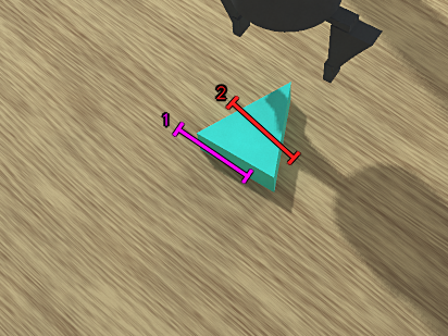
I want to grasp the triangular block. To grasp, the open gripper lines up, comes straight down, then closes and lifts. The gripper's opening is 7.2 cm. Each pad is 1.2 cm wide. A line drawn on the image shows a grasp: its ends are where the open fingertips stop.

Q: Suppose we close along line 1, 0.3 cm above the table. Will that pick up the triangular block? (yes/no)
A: no
